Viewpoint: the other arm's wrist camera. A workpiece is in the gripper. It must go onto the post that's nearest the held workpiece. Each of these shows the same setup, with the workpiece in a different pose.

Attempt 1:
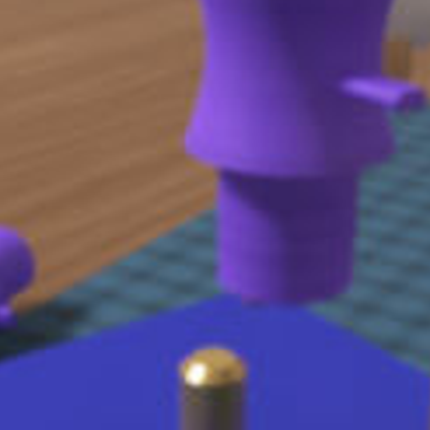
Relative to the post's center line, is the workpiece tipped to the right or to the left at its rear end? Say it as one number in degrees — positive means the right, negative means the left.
0
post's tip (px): (213, 358)
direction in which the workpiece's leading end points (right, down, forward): [0.01, 0.89, 0.46]

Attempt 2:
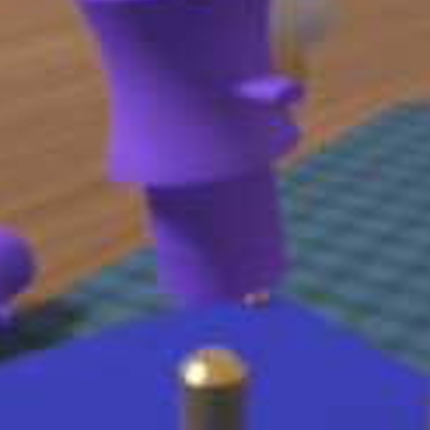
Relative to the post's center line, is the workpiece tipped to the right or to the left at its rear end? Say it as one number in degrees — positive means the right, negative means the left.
-10
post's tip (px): (213, 358)
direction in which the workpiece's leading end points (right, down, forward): [0.17, 0.88, 0.44]
